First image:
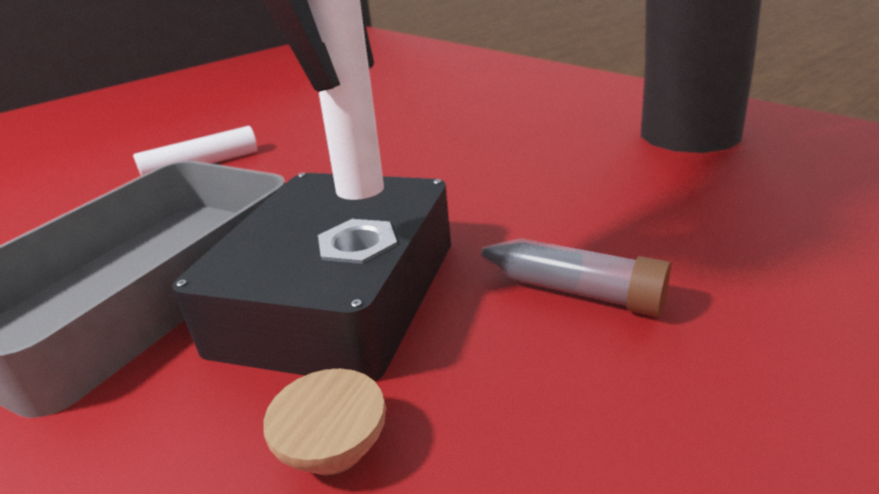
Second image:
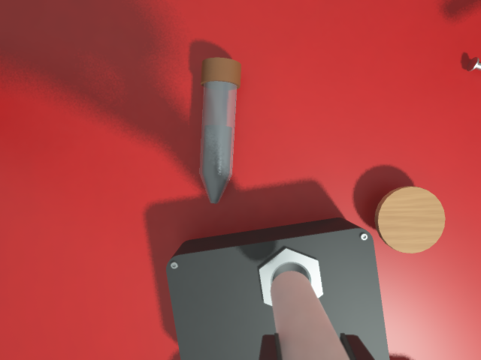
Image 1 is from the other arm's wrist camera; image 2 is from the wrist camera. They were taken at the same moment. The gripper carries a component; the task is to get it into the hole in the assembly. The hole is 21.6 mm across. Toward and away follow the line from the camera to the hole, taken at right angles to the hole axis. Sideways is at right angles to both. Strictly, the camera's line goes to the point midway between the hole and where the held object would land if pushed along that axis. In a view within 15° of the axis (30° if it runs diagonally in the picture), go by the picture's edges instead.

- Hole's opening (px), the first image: (356, 238)
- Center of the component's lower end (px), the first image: (360, 189)
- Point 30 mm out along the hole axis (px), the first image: (345, 180)
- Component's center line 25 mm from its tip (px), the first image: (352, 135)
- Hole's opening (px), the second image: (291, 281)
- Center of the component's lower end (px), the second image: (291, 291)
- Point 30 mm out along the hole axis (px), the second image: (300, 304)
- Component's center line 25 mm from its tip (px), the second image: (298, 314)
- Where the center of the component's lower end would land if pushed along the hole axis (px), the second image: (284, 275)
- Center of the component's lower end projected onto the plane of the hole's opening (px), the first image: (368, 235)
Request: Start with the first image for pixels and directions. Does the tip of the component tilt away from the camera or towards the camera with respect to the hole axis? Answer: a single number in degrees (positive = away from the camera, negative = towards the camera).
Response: -1
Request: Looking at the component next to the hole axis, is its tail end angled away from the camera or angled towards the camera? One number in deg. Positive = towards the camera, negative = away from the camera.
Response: -1
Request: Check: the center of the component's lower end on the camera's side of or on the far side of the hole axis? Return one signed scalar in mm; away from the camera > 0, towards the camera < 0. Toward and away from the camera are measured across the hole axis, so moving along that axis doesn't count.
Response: 0.6
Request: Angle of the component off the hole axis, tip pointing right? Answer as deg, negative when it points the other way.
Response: -1
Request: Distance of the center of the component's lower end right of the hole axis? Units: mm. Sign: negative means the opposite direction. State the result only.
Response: 5.5
